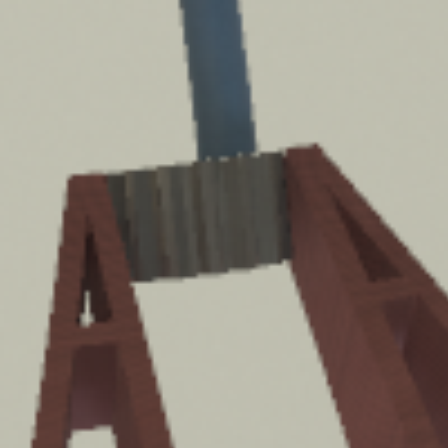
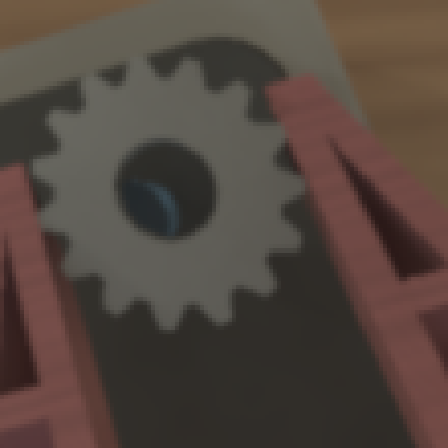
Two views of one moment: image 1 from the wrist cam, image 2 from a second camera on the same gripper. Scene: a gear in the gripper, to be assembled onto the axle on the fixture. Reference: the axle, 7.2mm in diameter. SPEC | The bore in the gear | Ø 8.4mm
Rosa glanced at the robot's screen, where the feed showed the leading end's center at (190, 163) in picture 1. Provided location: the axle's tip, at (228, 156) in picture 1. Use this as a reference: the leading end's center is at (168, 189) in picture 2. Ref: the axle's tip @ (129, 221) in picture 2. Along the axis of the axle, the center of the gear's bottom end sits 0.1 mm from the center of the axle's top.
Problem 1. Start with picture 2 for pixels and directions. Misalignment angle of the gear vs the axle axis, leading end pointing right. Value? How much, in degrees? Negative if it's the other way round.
0
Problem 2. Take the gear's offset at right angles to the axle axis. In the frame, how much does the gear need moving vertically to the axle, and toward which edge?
3 mm, toward the bottom edge
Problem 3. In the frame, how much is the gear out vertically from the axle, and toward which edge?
3 mm, toward the top edge
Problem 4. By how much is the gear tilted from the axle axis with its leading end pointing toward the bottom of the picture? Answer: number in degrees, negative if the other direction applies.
0
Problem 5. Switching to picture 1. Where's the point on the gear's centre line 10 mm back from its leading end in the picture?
(198, 245)
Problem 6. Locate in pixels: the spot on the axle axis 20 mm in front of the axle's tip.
(244, 322)
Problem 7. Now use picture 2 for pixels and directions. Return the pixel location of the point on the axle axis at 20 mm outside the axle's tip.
(119, 225)
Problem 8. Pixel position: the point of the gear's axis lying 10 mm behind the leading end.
(166, 189)
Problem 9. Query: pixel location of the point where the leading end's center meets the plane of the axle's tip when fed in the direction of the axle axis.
(168, 189)
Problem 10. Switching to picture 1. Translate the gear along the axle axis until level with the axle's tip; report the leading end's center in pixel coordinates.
(189, 162)
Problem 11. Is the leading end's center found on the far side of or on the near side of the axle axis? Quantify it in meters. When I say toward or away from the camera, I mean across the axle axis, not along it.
0.001 m to the far side
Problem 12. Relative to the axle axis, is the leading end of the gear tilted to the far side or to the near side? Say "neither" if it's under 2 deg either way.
neither
